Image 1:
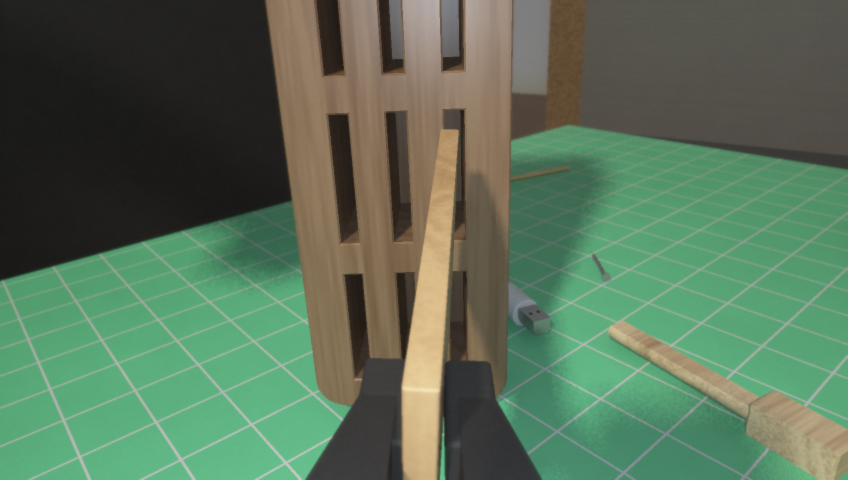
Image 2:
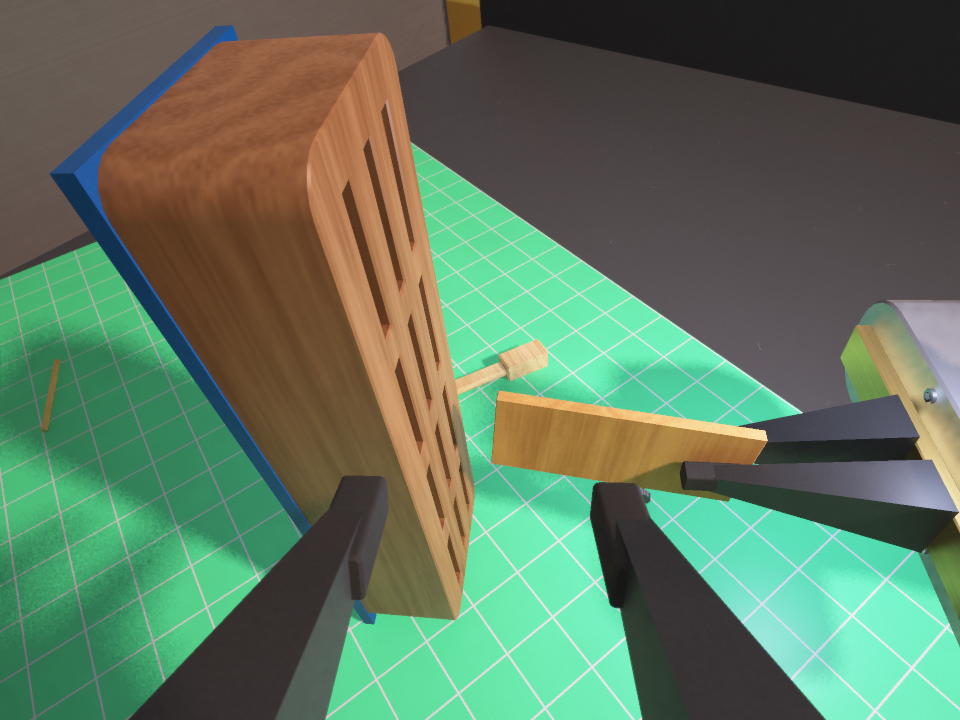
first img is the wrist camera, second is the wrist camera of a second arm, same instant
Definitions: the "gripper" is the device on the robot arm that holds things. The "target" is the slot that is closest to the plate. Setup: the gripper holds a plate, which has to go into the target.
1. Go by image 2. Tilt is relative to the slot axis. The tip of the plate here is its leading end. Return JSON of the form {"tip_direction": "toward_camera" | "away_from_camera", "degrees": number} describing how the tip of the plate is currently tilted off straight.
{"tip_direction": "toward_camera", "degrees": 3}

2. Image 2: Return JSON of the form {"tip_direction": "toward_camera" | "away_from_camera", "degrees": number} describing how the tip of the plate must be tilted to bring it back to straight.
{"tip_direction": "away_from_camera", "degrees": 3}

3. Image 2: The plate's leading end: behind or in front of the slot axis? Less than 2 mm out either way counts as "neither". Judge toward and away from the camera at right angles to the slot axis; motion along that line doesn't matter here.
neither

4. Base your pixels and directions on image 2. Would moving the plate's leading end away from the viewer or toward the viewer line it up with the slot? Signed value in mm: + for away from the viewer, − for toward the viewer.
1.3

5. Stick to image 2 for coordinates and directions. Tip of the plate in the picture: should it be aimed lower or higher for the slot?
lower

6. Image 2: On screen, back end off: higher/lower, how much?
Lower, 7°

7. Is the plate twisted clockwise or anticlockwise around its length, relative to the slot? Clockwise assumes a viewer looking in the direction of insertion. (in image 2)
clockwise

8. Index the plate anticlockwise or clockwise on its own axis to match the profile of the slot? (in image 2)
anticlockwise
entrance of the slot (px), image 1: [455, 178]
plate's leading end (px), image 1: [447, 198]
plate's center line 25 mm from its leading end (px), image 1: [442, 247]
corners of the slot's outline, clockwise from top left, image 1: [444, 110], [464, 110], [466, 240], [447, 241]
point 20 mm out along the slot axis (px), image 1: [458, 202]
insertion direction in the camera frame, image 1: [0.03, -0.39, 0.92]
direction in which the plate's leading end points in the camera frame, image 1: [0.08, -0.49, 0.87]
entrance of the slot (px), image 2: [451, 421]
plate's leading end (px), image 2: [494, 428]
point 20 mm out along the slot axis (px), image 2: [505, 423]
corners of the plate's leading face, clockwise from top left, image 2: [498, 390], [492, 454], [491, 463], [496, 399]
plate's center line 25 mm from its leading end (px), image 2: [563, 439]
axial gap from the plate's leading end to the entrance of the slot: 16.2 mm
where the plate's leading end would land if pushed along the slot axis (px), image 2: [450, 427]
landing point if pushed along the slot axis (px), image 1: [446, 179]

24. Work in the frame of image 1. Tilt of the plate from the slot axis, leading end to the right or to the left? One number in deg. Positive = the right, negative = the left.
4

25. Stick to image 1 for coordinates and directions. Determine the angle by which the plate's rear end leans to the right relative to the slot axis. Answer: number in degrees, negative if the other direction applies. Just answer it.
-4
